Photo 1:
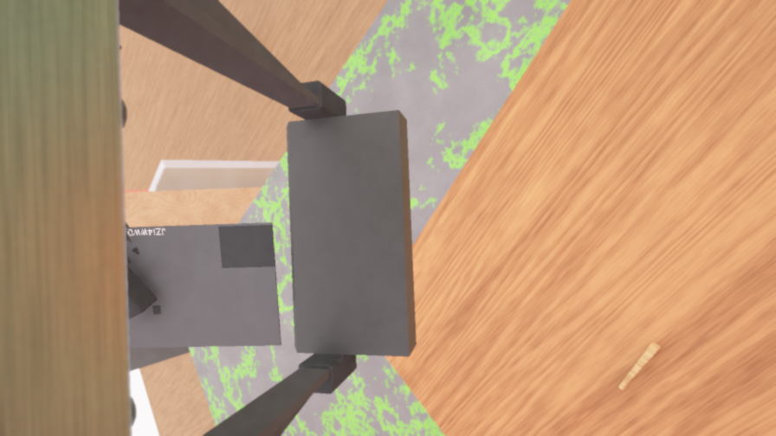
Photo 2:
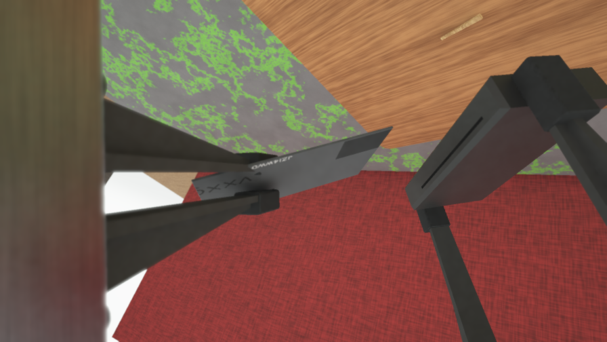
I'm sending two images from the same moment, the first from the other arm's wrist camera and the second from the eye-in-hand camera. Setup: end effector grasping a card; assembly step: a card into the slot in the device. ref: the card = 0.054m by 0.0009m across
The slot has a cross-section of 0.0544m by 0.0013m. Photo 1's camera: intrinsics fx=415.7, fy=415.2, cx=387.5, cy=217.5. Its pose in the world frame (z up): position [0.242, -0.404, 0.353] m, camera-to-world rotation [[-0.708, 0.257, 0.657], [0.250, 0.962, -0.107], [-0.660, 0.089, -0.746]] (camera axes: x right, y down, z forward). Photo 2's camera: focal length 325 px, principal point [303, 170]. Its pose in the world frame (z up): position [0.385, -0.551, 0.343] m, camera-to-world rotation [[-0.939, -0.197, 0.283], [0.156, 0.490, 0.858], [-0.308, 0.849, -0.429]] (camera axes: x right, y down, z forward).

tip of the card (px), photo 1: [276, 284]
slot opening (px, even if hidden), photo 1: [293, 224]
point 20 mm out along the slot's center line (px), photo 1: [245, 226]
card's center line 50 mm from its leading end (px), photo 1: [164, 287]
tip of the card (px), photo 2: [372, 153]
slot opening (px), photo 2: [446, 158]
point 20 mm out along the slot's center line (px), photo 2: [402, 164]
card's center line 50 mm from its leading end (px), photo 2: [279, 180]
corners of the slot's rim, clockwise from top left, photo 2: [480, 117], [481, 120], [422, 188], [422, 185]
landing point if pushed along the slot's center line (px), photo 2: [408, 149]
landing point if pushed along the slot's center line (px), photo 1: [319, 284]

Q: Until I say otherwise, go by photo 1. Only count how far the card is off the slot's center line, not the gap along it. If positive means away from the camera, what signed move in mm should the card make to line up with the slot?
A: -23 mm

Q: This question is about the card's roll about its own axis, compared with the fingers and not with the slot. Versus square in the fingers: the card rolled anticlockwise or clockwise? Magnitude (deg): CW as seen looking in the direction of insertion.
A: anticlockwise, 22°

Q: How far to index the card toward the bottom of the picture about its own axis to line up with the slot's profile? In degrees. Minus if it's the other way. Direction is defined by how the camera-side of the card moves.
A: -8

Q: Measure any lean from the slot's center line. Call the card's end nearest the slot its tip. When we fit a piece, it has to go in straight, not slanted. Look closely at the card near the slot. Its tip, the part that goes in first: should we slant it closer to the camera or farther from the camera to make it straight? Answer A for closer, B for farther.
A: A

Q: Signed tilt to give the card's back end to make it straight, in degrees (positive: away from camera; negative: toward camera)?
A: +10°

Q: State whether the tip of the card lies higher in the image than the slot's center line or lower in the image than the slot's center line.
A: lower

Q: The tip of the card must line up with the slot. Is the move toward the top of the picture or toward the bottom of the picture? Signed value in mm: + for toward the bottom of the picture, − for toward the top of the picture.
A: -24

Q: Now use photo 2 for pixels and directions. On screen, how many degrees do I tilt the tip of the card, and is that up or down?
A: 9°, down

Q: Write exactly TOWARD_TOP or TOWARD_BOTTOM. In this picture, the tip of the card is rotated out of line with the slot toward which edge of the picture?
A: TOWARD_TOP
